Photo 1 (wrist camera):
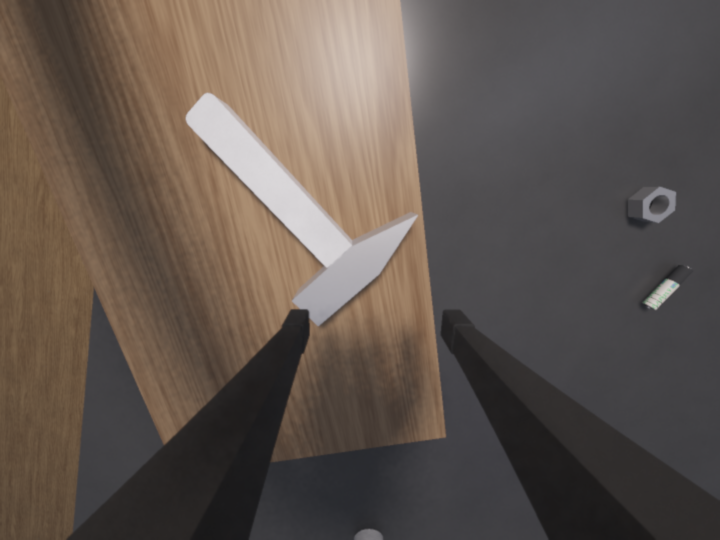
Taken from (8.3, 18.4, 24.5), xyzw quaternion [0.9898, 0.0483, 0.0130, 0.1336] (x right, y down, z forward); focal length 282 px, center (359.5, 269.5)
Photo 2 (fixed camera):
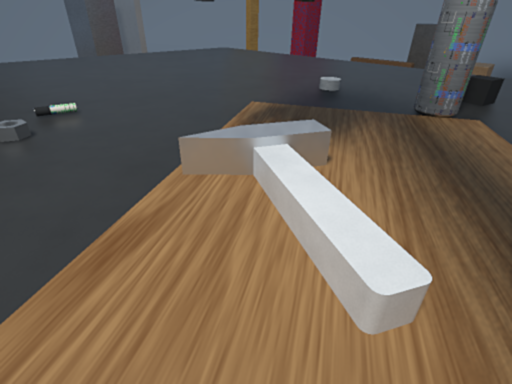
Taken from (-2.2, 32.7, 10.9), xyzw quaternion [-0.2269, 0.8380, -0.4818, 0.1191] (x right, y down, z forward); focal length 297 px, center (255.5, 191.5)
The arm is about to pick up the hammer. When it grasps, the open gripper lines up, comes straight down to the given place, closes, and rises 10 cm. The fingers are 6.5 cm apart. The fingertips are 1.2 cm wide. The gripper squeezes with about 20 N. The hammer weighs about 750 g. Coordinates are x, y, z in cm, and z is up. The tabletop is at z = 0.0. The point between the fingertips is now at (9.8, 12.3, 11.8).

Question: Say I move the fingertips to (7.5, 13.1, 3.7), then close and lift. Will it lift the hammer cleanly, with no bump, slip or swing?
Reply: No

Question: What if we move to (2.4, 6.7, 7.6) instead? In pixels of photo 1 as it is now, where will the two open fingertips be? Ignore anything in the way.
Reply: (206, 360) and (302, 360)

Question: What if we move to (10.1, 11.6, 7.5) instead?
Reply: (323, 303) and (423, 303)
